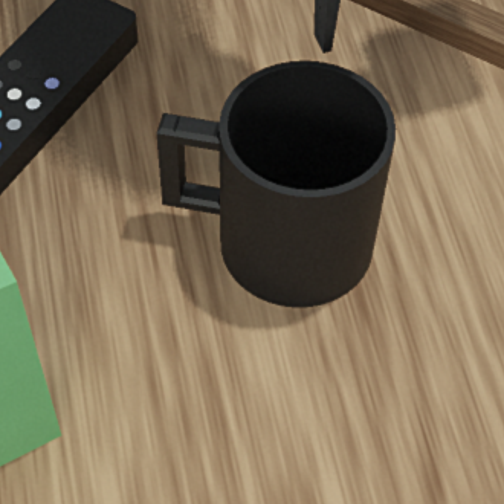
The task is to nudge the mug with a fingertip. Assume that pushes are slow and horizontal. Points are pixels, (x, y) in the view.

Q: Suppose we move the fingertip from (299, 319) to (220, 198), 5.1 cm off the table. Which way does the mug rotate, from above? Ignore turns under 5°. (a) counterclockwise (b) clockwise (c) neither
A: b
